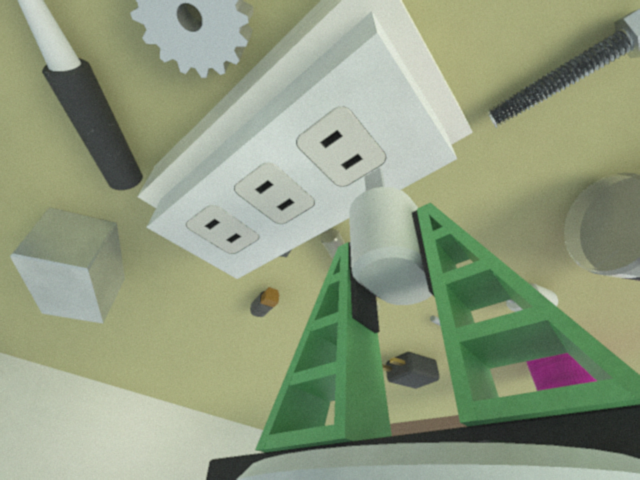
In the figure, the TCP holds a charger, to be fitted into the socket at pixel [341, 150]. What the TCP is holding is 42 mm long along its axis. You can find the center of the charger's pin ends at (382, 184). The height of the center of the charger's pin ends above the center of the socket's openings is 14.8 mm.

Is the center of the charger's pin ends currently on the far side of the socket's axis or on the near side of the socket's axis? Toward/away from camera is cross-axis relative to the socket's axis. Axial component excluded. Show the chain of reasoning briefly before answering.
Tip at (382, 184), socket at (341, 150)
Gap along the axis ≈ 14.8 mm
Pushed straight in, it lands at (378, 159)
Its miss has a component of 12.9 px to the far side
Scale that way ≈ 2.23 px/mm
Offset = 12.9 / 2.23 = 5.8 mm
Answer: Far side

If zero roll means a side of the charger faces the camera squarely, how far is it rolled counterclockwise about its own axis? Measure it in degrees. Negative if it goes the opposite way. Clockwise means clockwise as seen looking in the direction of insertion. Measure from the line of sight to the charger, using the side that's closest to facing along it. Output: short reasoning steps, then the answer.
Across its tip, its midline runs from (375, 188) to (390, 179)
Square to the camera, that would run from (373, 185) to (391, 182)
So it's rolled about 24° counterclockwise
Answer: +24

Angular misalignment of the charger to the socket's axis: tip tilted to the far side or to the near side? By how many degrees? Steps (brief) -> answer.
If it were straight, the charger would be seen about 40° from end-on
It's seen about 40° from end-on
Its back end leans 40 - 40 = 0°
Answer: 0°

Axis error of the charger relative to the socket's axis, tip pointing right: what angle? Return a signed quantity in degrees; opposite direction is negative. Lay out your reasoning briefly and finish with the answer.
Tip at (382, 184)
30 mm back along its center line: (393, 250)
If it were straight, that would be at (393, 250)
The difference has a component of 0.0 px right
At about 3.48 px/mm, that's 0.0 / 3.48 = 0.0 mm
Its back end leans asin(0.0 / 30) = 0° that way
Answer: 0

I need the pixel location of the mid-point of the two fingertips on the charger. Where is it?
(390, 236)

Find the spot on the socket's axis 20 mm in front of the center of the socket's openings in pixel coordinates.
(343, 185)

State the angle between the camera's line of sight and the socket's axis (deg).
34

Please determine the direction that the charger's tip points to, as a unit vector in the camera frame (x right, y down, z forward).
[0.02, -0.75, 0.66]

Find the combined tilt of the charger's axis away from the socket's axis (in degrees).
0
